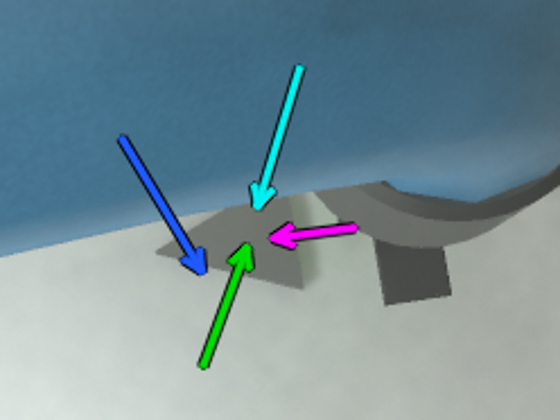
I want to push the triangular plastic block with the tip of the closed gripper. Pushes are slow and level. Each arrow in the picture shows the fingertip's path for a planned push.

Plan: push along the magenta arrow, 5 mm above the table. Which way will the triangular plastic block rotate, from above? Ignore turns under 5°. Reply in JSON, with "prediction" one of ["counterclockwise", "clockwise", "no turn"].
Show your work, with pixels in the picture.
The push goes from (353, 227) to (273, 238).
In the picture, it goes mostly left.
The center of mass is at (248, 238).
The push's line passes through the center of mass.
Pushing left, through the center of mass, slides it with almost no turn.
Answer: {"prediction": "no turn"}
